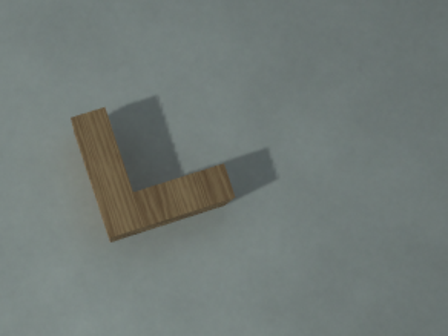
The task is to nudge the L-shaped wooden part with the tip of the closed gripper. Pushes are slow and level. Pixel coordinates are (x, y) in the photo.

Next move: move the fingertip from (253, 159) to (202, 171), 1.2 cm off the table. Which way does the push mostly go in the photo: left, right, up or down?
left

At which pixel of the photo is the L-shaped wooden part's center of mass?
(139, 187)

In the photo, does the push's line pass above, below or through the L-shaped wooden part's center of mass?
Through it

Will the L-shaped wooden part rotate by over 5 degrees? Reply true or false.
false
